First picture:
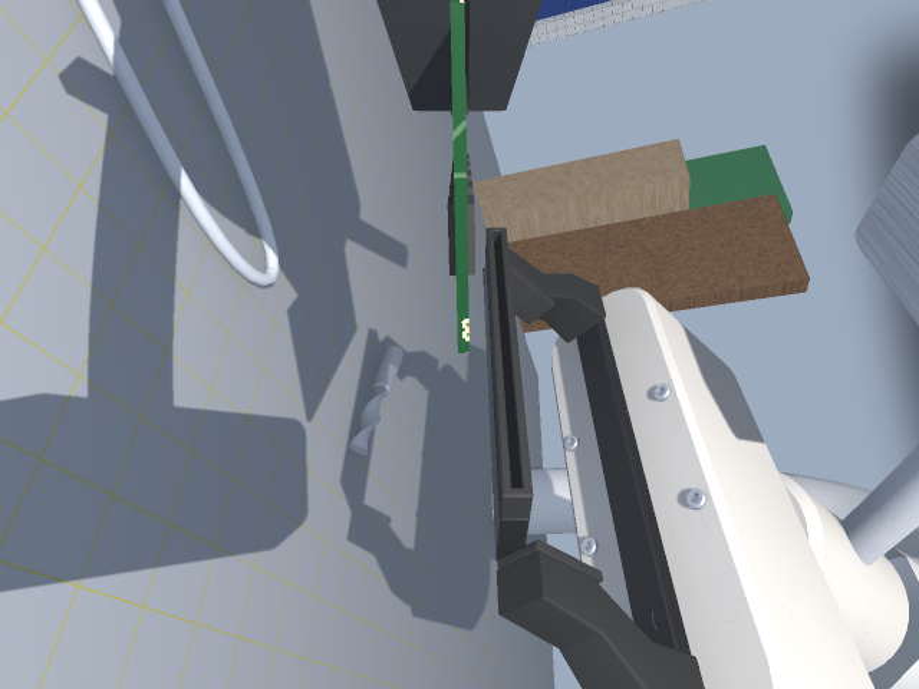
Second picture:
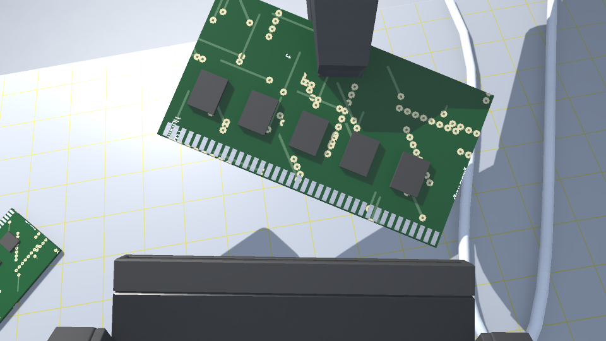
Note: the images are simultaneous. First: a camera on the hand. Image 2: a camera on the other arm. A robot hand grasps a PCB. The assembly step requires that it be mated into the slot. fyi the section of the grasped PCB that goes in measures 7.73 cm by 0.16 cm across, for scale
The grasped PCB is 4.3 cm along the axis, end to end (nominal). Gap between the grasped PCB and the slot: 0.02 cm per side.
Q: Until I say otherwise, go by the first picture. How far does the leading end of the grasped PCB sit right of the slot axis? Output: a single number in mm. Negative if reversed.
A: -9
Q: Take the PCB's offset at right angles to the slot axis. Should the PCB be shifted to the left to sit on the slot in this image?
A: No
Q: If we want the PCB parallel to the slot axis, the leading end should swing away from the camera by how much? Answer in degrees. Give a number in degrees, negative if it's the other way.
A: 21
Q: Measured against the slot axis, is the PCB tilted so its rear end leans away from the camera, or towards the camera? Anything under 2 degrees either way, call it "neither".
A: away
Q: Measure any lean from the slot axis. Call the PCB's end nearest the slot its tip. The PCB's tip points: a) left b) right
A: b
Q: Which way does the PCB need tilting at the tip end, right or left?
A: Left
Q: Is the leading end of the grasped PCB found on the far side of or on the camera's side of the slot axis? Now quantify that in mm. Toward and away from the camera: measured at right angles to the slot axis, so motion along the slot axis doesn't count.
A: 1 mm to the camera's side
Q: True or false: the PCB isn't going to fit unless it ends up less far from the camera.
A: False
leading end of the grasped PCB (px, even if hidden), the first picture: x=463, y=274
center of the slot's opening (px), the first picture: x=504, y=331
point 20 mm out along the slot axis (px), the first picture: x=510, y=255
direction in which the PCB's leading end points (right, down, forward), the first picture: [0.02, 0.92, 0.39]
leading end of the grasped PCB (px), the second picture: x=296, y=191
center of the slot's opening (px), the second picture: x=295, y=259
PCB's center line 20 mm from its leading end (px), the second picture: x=325, y=120
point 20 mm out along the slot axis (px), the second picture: x=297, y=172
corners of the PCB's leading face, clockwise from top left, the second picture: x=162, y=136, x=165, y=137, x=427, y=244, x=430, y=245
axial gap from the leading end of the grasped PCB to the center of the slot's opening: 16 mm
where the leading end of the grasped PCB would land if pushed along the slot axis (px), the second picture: x=295, y=251
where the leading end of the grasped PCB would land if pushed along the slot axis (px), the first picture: x=462, y=331
